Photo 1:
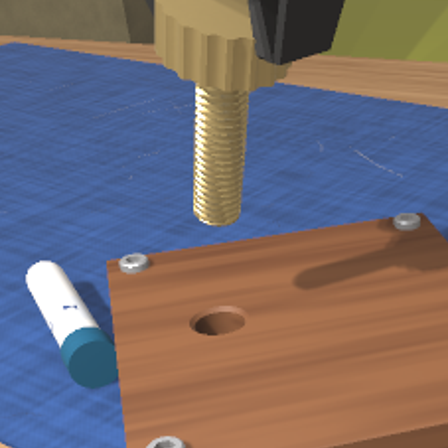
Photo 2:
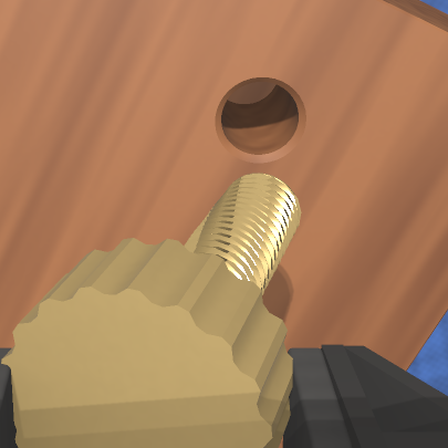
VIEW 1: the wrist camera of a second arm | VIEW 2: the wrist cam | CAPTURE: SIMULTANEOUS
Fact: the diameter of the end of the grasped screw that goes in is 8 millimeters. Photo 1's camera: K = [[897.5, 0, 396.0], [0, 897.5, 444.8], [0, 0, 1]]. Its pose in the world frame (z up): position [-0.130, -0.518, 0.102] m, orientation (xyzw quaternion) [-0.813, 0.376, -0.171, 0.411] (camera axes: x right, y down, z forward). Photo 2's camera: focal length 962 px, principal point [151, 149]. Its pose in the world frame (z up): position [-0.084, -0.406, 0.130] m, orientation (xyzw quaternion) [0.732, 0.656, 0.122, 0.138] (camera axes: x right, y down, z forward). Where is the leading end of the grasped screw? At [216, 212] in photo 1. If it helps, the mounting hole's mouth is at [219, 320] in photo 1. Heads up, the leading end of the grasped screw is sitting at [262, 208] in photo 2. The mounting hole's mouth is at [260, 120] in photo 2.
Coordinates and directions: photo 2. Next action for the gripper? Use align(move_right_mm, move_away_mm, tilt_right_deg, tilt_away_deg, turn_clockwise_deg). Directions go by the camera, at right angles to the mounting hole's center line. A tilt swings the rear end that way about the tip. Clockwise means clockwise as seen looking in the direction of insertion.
align(2.4, -1.3, 19, 7, 0)
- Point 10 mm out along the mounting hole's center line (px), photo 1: [210, 269]
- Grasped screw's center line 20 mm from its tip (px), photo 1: [221, 105]
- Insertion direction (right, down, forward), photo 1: [0.03, 0.80, 0.60]
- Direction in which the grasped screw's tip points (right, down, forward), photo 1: [-0.19, 0.60, 0.78]
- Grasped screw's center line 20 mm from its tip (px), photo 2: [201, 303]
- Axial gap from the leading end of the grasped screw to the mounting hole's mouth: 20.5 mm
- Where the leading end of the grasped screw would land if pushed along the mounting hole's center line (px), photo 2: [243, 135]
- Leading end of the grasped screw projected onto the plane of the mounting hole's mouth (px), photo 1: [234, 320]
